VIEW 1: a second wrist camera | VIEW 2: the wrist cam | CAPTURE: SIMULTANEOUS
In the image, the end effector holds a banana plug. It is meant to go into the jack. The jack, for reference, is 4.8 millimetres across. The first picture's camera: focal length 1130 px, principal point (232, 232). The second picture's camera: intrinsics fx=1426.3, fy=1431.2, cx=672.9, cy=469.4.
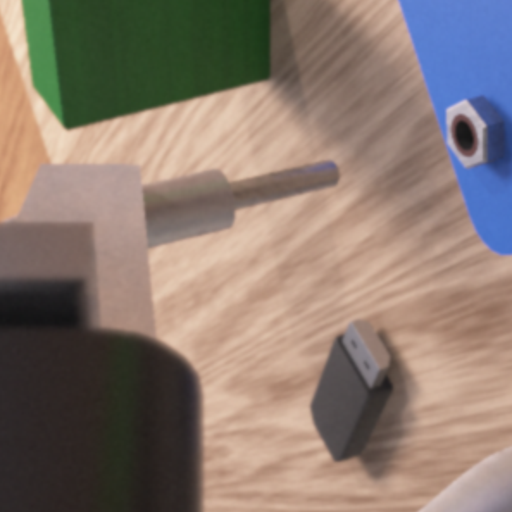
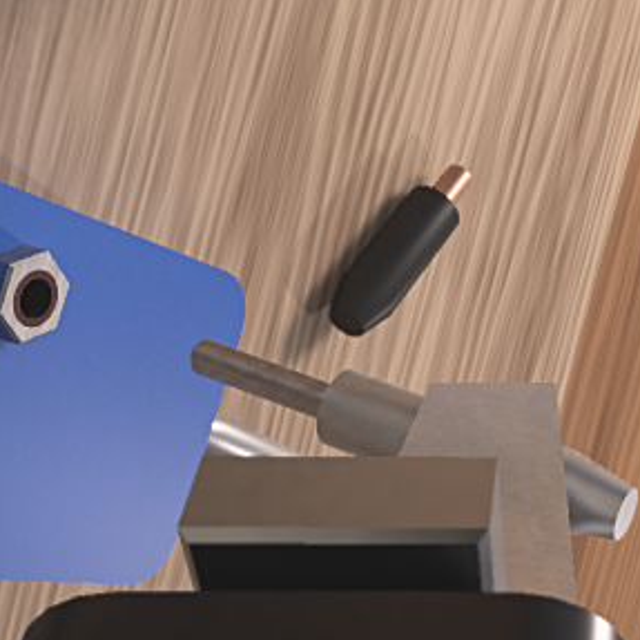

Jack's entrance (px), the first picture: (464, 135)
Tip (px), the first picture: (334, 172)
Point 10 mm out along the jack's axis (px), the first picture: (408, 152)
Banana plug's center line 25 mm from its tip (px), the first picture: (174, 209)
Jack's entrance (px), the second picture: (35, 298)
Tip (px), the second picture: (198, 354)
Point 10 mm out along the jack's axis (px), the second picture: (106, 320)
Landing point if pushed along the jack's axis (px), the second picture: (35, 303)
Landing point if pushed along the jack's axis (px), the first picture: (466, 134)
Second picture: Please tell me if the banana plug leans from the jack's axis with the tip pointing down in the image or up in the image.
Up
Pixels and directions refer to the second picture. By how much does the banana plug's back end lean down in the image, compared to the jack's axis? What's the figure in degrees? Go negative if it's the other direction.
+2.6
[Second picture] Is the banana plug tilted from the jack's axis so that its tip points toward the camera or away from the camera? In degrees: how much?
Toward, 2.6 deg
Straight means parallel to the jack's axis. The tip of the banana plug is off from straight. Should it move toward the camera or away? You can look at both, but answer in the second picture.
away
